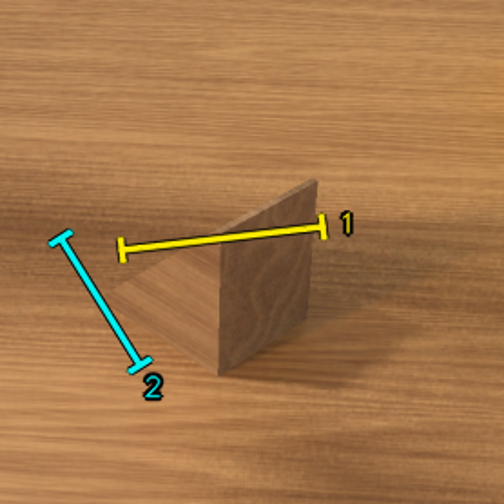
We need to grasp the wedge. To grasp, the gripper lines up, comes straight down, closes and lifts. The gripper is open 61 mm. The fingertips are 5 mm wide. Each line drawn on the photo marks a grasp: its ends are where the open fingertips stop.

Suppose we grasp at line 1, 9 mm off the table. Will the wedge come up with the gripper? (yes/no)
no
